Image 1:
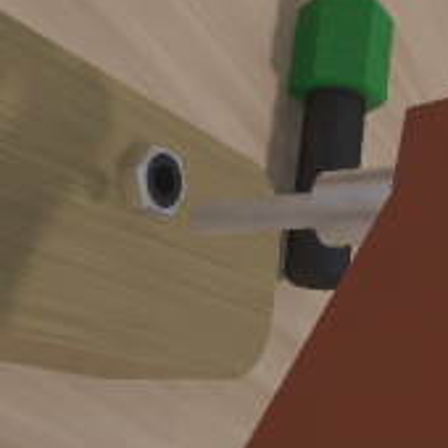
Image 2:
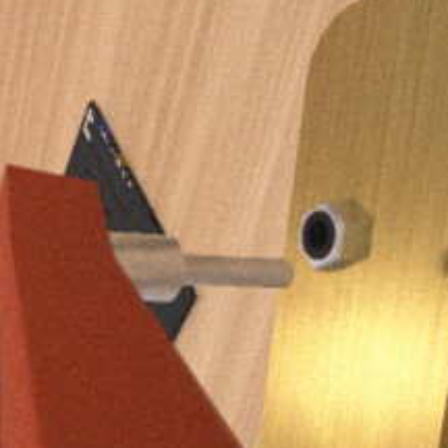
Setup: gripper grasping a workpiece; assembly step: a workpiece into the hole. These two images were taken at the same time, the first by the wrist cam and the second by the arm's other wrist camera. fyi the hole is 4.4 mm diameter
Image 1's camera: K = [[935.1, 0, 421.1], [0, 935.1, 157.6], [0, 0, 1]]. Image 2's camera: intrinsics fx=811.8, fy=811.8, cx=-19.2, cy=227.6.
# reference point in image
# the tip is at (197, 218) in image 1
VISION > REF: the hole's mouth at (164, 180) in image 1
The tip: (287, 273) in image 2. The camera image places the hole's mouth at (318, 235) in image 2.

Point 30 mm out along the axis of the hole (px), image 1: (369, 161)
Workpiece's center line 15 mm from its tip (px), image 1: (306, 210)
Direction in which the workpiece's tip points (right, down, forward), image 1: [-0.92, 0.09, 0.38]
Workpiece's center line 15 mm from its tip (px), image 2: (188, 269)
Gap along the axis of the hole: 9.7 mm
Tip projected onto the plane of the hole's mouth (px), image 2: (348, 276)
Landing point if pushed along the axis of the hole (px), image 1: (132, 223)
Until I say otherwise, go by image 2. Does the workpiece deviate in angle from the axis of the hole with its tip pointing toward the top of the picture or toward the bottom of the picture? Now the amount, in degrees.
0 degrees
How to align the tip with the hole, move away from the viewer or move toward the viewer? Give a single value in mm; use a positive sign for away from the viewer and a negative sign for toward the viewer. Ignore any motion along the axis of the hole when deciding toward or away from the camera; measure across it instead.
+6.5
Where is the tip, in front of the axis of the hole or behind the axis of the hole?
In front
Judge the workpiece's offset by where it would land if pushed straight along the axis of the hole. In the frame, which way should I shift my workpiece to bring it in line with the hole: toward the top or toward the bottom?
top
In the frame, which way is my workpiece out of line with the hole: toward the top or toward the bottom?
bottom
